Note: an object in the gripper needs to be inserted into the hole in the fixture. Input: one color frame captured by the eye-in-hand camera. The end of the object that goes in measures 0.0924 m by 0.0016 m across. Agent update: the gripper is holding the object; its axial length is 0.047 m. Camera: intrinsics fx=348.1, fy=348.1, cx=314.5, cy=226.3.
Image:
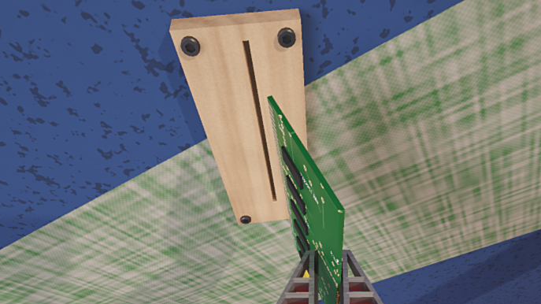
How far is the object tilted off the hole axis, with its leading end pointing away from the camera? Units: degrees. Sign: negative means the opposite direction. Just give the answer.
-0.7
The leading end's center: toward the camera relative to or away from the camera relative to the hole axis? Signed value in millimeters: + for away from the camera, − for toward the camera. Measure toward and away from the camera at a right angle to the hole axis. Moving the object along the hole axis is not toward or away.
-2
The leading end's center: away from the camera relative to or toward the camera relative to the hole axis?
toward
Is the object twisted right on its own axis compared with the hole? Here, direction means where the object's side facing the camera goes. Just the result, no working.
no
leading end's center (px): [285, 190]
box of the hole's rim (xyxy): [243, 45, 276, 200]
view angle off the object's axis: 53.0°
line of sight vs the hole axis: 41.3°
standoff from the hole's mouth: 33 mm
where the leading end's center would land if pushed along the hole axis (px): [279, 136]
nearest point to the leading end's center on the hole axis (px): [267, 194]
